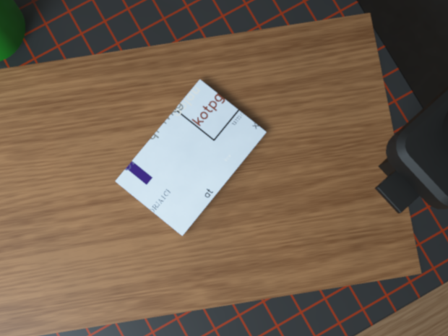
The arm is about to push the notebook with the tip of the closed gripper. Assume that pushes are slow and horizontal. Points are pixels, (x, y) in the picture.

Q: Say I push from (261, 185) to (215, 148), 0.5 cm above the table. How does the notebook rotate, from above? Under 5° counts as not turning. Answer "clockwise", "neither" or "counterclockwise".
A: counterclockwise
